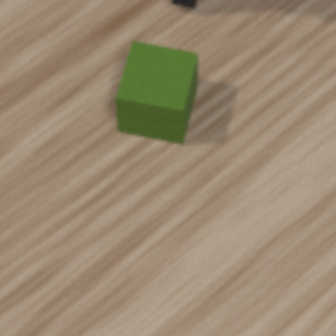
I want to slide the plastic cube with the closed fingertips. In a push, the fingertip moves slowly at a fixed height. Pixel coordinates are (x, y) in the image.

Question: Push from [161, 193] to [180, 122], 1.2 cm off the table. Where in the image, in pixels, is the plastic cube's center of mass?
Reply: [157, 92]

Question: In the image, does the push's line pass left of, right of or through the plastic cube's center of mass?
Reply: Right of it

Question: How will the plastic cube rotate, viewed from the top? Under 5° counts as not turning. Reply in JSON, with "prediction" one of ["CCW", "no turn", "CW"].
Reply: {"prediction": "CCW"}
